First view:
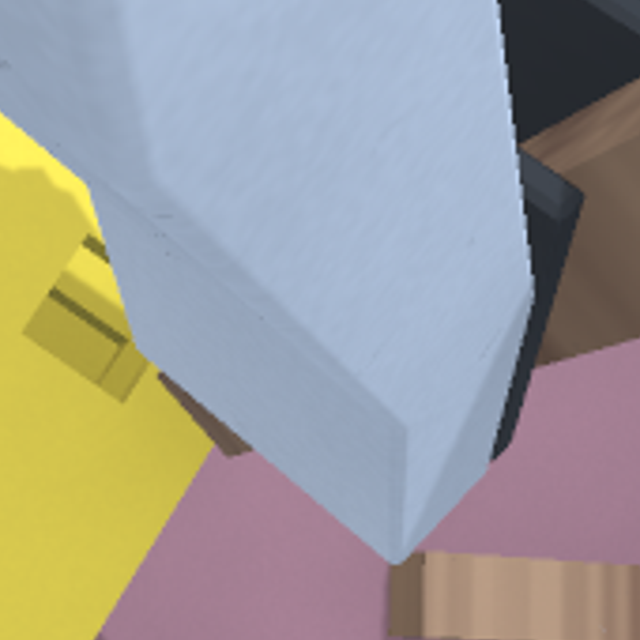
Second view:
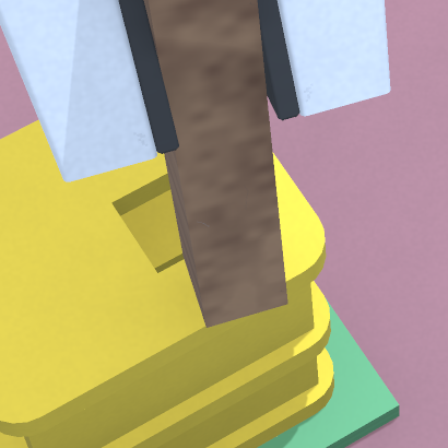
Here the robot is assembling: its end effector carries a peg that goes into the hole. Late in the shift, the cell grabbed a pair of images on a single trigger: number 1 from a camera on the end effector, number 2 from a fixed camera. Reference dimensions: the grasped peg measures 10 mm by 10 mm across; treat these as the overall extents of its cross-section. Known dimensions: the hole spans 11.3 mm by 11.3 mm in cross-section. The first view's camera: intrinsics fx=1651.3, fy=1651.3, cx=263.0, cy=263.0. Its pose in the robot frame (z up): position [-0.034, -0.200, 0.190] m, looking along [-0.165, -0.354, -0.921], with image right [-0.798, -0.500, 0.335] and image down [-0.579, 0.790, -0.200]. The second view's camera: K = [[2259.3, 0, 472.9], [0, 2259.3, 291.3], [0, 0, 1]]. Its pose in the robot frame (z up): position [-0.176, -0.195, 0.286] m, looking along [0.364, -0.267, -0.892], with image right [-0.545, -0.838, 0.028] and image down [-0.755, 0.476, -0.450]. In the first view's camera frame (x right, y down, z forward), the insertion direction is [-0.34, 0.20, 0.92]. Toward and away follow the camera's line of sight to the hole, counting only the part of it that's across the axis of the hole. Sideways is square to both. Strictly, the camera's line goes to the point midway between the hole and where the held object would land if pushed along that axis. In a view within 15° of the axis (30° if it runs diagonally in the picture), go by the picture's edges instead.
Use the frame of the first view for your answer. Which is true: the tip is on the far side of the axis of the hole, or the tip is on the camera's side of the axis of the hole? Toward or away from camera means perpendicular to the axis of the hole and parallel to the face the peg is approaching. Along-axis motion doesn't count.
Far side
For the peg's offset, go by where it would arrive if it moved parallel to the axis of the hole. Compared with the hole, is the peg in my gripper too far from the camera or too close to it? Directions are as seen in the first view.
It's too far from the camera.
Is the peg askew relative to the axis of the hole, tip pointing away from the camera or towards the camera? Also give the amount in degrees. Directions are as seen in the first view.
0°
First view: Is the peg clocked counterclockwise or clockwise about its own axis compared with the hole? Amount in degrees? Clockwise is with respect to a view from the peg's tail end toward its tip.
Clockwise, 14°
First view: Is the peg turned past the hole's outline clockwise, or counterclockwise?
clockwise
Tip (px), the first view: (229, 381)
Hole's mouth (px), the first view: (105, 318)
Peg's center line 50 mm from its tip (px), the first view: (477, 275)
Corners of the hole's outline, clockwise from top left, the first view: (88, 233), (188, 304), (123, 404), (20, 332)
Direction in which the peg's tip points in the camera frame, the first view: [-0.34, 0.20, 0.92]
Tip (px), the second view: (235, 280)
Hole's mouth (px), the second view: (175, 215)
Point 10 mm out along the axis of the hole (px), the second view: (168, 174)
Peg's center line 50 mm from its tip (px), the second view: (201, 48)
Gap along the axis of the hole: 0.21 cm
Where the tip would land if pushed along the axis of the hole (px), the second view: (236, 288)
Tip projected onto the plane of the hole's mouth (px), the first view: (221, 384)
